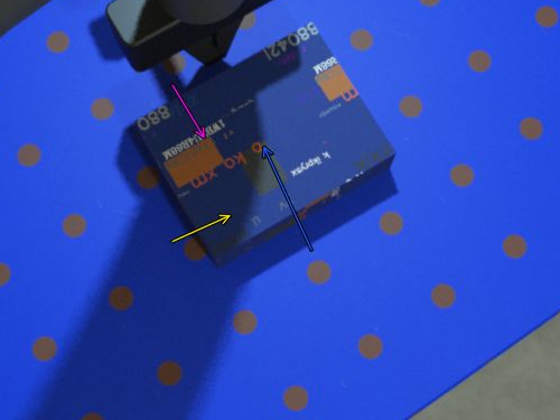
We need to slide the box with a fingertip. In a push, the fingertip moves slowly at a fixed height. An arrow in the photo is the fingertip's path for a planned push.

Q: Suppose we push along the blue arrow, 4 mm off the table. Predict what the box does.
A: It slides along with almost no turn.
